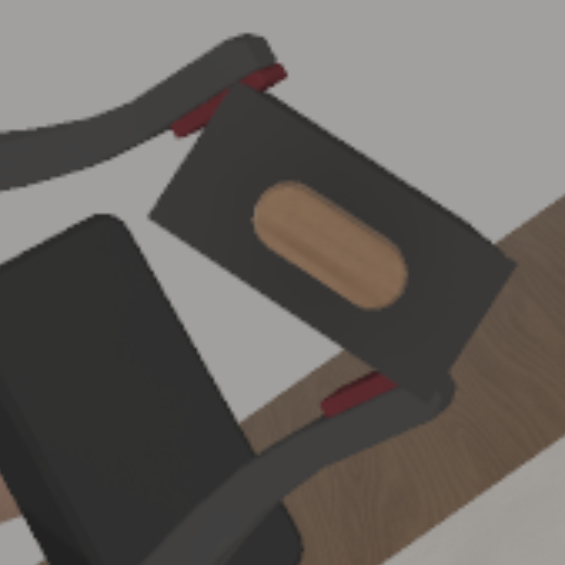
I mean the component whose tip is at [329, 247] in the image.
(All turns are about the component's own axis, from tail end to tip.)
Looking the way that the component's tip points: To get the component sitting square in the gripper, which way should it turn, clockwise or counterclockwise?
counterclockwise

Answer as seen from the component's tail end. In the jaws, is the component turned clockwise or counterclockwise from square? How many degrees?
clockwise, 28.1°

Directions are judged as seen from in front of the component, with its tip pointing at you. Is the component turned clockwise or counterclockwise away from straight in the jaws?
counterclockwise
